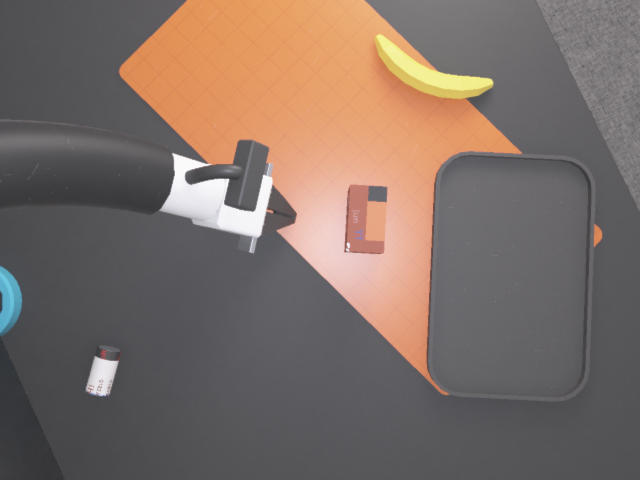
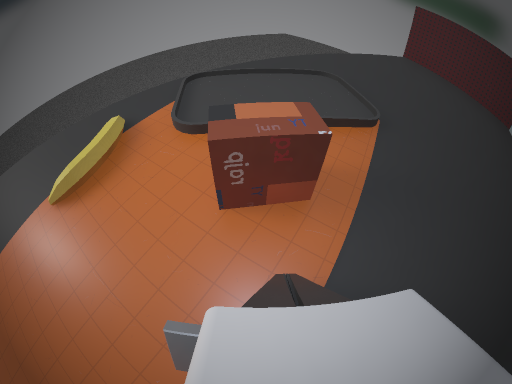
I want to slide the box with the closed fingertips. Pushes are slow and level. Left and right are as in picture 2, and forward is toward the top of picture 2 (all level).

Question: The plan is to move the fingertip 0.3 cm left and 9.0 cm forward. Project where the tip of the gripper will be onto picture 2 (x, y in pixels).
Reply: [273, 167]

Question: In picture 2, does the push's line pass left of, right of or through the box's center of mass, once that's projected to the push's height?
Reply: Right of it

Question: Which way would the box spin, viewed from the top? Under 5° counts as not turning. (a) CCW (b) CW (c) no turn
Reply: a

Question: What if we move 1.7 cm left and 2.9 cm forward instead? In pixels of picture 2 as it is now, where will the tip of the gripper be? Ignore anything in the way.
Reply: [256, 233]

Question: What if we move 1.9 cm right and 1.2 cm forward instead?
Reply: [313, 257]

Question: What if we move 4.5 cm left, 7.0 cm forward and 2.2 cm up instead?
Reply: [215, 163]
